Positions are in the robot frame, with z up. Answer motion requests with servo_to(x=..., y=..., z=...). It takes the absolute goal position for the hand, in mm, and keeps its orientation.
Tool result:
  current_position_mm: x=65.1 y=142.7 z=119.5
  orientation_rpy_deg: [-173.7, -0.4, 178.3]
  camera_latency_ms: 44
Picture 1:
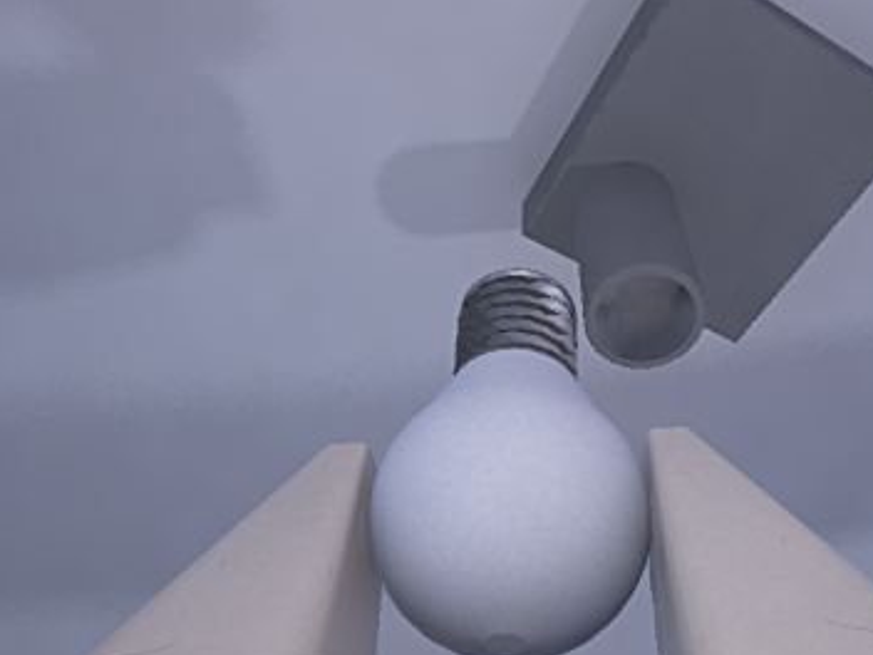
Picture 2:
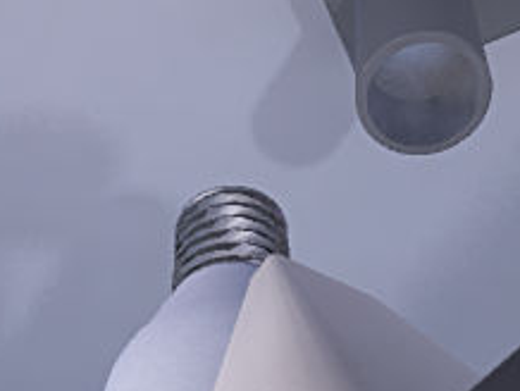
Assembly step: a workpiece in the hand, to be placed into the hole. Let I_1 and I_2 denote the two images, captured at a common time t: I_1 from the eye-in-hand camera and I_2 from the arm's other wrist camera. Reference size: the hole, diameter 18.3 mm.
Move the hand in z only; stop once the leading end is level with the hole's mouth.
servo_to(x=65.1, y=142.7, z=91.1)

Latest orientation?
[-173.7, -0.4, 178.3]
